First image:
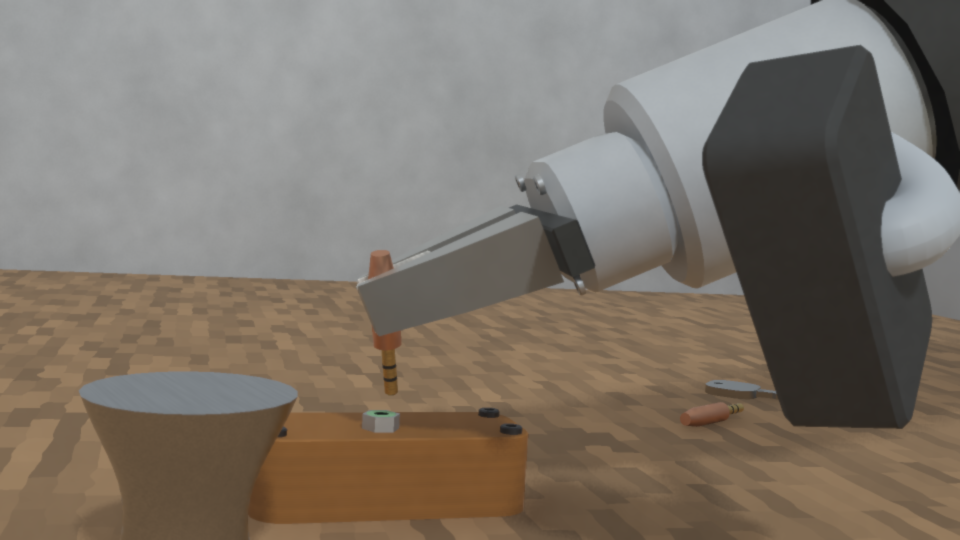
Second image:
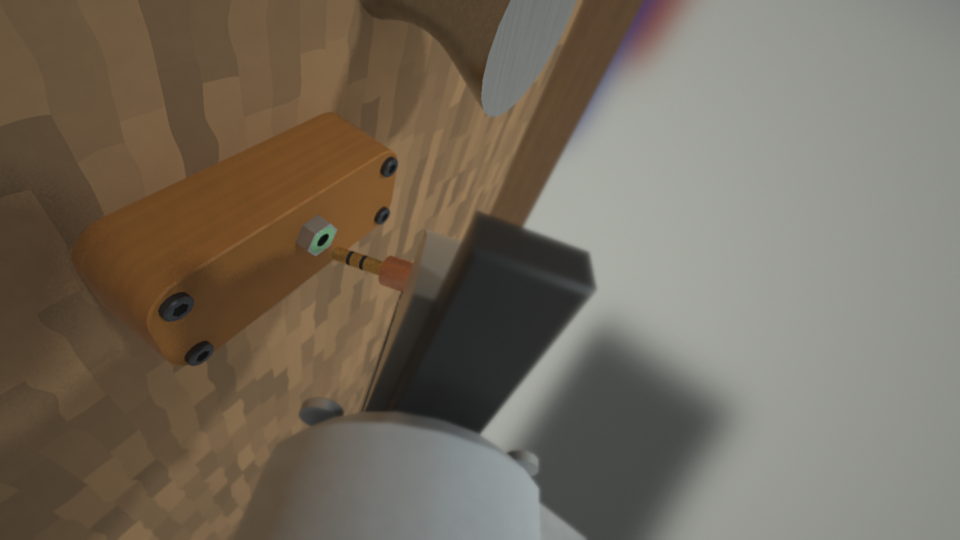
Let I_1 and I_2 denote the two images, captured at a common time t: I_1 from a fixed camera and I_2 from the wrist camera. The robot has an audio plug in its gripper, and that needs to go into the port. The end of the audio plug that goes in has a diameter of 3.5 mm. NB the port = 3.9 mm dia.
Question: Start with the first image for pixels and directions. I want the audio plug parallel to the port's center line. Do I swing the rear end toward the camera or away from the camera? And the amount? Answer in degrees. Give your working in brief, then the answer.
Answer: If it were straight, the audio plug would be seen about 79° from end-on
It's seen about 63° from end-on
Its rear end leans 79 - 63 = 16° toward the camera, so its leading end points away from the camera
Answer: away, 16 deg
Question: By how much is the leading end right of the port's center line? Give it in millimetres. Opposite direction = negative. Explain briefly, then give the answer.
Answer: Leading end at (391, 393), port at (381, 413)
Gap along the axis ≈ 5.7 mm
Pushed straight in, it lands at (390, 415)
Its miss has a component of 9.1 px right
Scale that way ≈ 3.87 px/mm
Offset = 9.1 / 3.87 = 2.4 mm
Answer: 2.4
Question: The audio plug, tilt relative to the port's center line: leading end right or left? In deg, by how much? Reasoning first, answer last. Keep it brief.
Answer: Leading end at (391, 393)
30 mm back along its center line: (382, 285)
If it were straight, that would be at (397, 277)
The difference has a component of 14.5 px left
At about 3.98 px/mm, that's 14.5 / 3.98 = 3.6 mm
Its rear end leans asin(3.6 / 30) = 7° that way, so its leading end points right
Answer: right, 7 deg
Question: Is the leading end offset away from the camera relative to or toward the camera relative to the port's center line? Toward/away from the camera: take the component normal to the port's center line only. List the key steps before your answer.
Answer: The first image: leading end at (391, 393), port at (381, 413)
The second image: leading end at (334, 252), port at (322, 240)
Let g be the gap along the axis, d the offset away from the first image's camera, and s the offset to the right in the first image
s ≈ 2.4 mm
In the first image it looks 5.3 mm out along the axis: 0.98 g + 0.22 d = 5.3
In the second image it looks 0.8 mm across the axis (down is positive): 0.69 d + 0.73 s = 0.8
Solving: g = 5.7 mm, d = -1.4 mm
Answer: toward
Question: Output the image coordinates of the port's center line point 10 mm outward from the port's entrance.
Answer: (383, 375)
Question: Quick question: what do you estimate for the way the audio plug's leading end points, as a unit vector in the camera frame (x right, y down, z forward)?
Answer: [0.04, 0.93, 0.36]
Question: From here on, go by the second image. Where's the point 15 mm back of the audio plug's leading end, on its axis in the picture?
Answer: (390, 271)
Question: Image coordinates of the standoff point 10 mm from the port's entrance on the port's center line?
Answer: (354, 263)
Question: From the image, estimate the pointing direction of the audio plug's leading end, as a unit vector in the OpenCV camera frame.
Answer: [-0.93, -0.30, 0.22]
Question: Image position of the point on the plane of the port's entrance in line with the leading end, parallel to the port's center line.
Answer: (316, 239)
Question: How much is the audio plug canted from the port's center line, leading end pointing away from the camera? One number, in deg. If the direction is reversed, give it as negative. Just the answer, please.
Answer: 7
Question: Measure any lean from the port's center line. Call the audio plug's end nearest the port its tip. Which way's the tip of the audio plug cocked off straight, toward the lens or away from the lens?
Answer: Away
